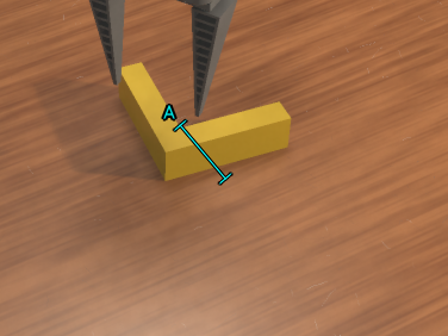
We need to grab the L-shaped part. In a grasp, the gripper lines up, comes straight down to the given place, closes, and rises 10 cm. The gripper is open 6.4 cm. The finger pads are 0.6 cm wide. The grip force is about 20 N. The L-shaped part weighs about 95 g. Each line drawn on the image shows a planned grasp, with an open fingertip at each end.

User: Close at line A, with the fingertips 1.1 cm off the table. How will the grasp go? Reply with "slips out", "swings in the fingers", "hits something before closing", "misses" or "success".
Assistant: success
